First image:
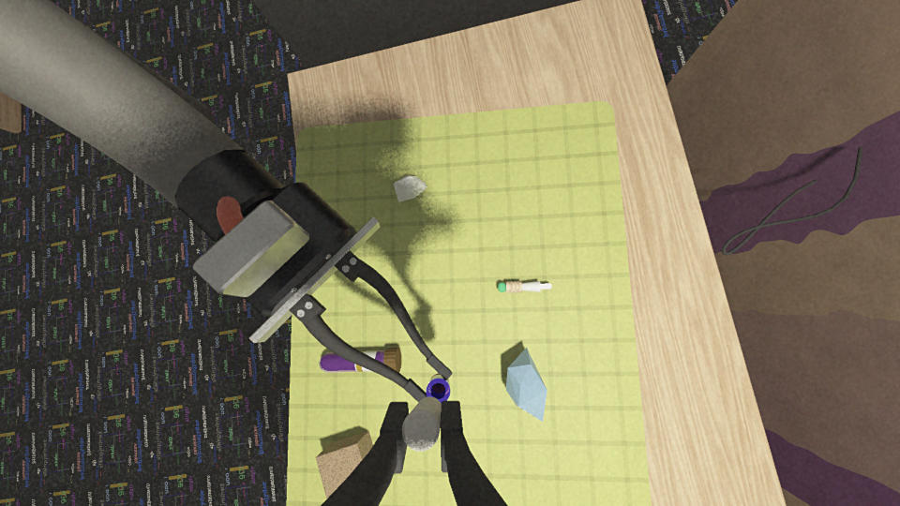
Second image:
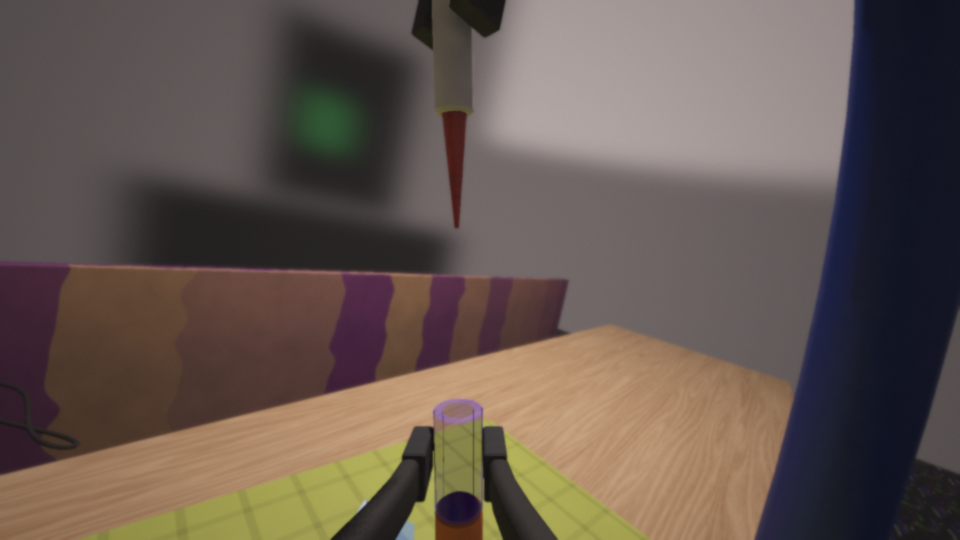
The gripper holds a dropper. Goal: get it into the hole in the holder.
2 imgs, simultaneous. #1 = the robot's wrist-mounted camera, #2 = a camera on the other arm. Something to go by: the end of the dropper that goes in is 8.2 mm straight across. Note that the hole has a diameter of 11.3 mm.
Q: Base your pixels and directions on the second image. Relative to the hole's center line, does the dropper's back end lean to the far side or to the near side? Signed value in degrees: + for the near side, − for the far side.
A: 2
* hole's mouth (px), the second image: (458, 410)
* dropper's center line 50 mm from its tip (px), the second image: (453, 68)
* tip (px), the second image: (456, 228)
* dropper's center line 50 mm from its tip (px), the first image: (427, 415)
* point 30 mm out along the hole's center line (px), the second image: (457, 329)
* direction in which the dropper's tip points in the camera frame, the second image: [0.01, 0.99, 0.15]
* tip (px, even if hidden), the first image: (433, 402)
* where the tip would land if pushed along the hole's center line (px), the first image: (436, 389)
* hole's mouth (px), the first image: (438, 391)
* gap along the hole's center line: 65 mm
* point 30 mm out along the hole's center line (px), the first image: (437, 396)
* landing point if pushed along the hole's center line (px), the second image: (458, 412)
